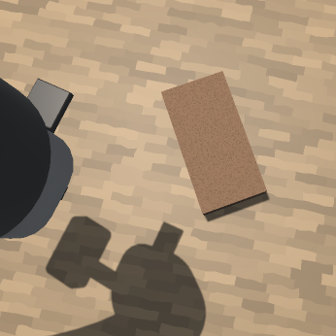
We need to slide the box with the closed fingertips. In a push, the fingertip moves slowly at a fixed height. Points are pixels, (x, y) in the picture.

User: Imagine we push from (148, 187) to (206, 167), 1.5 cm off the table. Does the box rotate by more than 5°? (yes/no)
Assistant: yes
